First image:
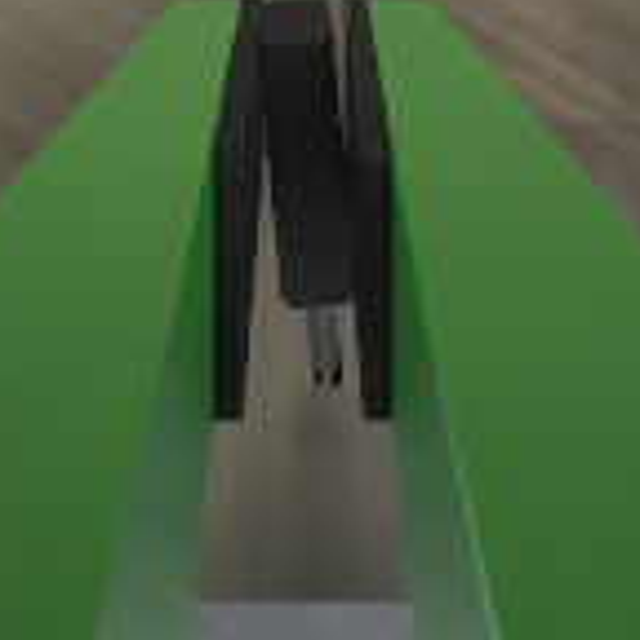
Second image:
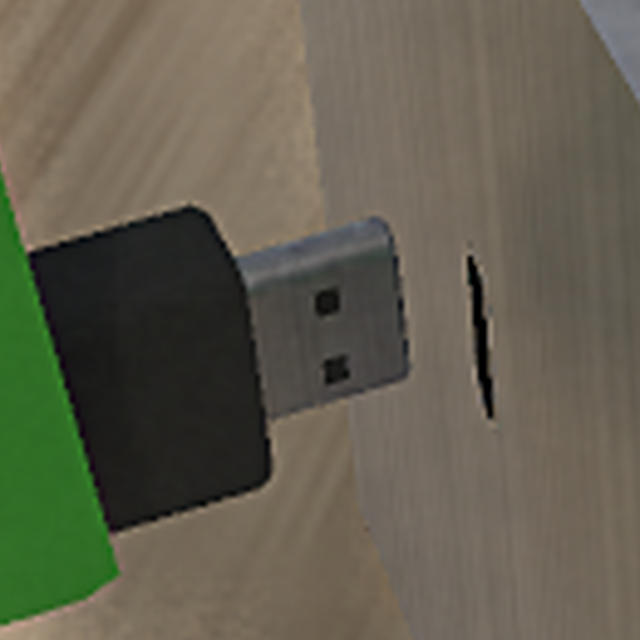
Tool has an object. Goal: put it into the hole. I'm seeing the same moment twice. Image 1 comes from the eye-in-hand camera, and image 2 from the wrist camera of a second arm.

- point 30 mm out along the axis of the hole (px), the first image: (327, 47)
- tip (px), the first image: (324, 346)
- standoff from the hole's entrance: 3.6 mm

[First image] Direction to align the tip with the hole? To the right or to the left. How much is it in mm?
0.2 mm right

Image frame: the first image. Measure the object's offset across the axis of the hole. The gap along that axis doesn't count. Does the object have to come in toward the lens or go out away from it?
out

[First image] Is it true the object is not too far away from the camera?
Yes
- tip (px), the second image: (395, 297)
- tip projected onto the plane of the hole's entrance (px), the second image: (478, 278)
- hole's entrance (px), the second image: (481, 339)
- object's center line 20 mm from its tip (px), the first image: (305, 132)
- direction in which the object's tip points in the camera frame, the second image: [0.95, -0.28, 0.17]
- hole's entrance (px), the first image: (326, 360)

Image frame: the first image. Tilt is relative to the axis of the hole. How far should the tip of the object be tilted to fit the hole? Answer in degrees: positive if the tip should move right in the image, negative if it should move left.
-5°

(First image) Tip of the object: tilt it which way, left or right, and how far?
5° to the left
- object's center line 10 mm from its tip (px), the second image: (171, 364)
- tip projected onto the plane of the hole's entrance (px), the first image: (324, 384)

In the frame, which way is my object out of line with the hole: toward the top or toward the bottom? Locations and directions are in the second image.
top

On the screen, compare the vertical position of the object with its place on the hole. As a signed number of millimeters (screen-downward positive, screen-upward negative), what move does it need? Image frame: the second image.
+2.6 mm
